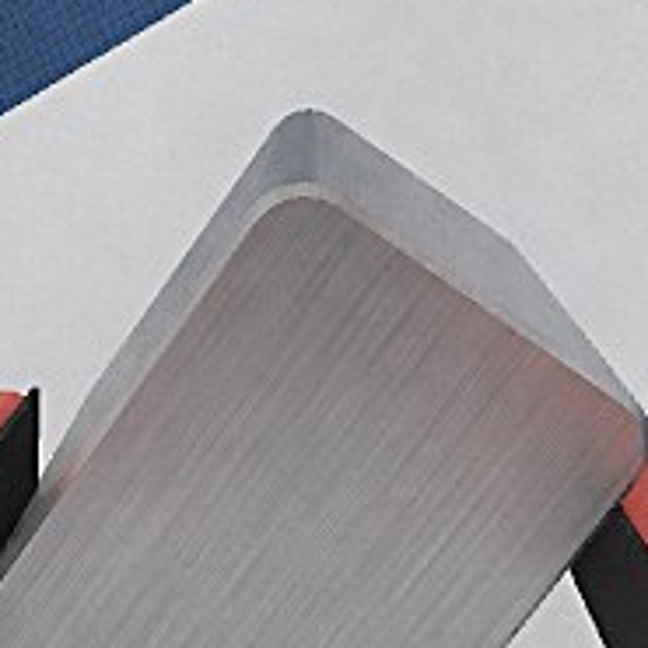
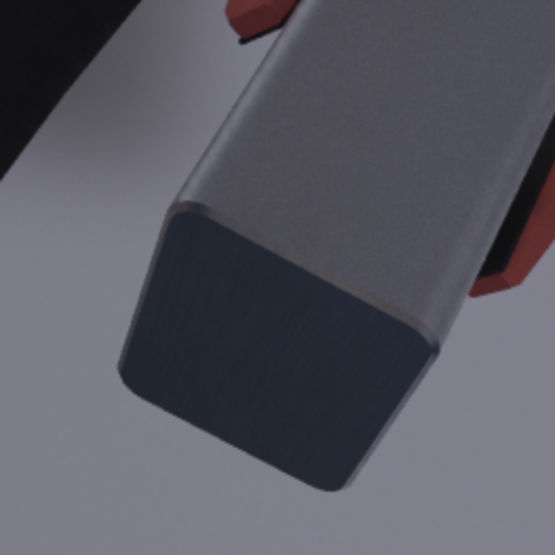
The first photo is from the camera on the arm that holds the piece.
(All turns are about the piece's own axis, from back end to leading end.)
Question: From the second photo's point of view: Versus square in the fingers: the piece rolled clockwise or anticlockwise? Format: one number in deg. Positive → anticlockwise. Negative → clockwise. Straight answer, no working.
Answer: 31.1
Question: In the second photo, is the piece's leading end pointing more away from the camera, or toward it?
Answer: toward
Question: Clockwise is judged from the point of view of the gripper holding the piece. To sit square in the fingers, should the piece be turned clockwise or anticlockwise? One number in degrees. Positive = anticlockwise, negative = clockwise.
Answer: 31.1
